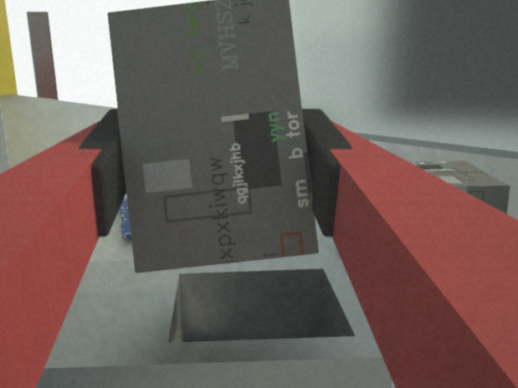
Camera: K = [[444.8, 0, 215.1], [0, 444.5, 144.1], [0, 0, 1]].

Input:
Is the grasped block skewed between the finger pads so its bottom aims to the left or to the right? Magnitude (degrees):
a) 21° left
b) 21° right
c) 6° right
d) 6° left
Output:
c
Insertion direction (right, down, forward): [0.04, 0.98, 0.22]
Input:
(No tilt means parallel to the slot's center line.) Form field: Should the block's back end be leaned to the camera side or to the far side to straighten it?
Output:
The back end should be leaned 14° to the camera side.
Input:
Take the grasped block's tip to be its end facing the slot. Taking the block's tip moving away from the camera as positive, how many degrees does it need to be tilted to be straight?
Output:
14°
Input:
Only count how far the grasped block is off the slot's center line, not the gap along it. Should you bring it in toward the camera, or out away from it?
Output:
Out away from it
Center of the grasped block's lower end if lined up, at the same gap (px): (254, 242)
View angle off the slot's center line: 58°
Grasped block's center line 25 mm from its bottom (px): (215, 151)
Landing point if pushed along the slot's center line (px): (228, 309)
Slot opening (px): (255, 300)
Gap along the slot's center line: 17.0 mm
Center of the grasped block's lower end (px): (226, 249)
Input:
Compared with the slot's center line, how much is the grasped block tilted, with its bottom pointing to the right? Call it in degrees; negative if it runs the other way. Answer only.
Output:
5
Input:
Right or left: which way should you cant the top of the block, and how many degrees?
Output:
Right, 5 degrees
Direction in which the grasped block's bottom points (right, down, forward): [0.11, 0.99, -0.02]
